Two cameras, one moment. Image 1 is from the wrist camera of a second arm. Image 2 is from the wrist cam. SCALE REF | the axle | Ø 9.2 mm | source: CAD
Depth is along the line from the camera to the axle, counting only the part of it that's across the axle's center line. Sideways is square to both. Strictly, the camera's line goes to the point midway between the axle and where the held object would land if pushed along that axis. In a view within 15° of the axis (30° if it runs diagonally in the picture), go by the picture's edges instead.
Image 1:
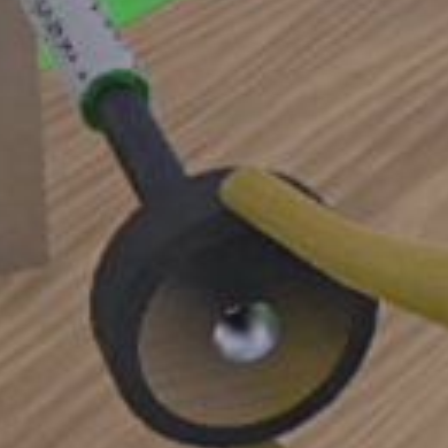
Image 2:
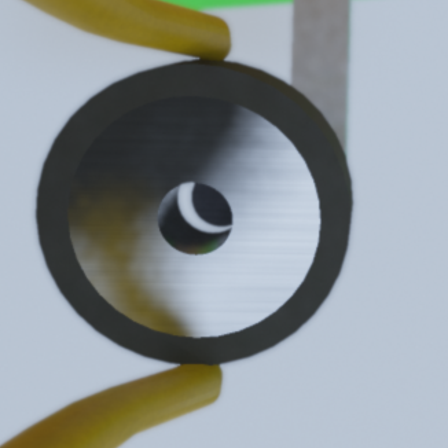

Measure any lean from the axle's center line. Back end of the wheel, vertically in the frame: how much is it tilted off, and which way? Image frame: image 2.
10°, down
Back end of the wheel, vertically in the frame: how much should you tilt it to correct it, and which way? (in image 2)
10°, up
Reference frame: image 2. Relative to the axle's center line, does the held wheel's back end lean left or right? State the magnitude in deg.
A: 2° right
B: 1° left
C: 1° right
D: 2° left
A
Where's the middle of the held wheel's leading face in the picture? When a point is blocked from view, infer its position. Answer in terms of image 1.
[219, 288]
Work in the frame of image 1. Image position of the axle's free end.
[205, 264]
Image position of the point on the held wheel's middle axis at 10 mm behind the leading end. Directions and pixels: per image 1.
[240, 321]
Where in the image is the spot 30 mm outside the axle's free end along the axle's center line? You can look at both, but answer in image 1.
[277, 393]
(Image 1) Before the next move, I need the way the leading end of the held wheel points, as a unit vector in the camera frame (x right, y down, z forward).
[-0.30, -0.51, 0.81]
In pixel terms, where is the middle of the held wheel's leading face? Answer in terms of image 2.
[212, 199]
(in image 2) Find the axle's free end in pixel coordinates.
[221, 197]
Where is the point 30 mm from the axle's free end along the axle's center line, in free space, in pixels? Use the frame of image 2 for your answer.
[171, 205]
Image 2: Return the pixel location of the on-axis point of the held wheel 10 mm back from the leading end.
[199, 214]
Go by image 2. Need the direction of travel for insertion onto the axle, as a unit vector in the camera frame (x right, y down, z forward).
[-0.05, -0.01, 1.00]
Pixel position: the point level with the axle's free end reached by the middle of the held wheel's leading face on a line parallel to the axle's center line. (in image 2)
[221, 197]
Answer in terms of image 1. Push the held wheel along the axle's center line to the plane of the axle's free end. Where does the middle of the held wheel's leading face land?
[206, 264]
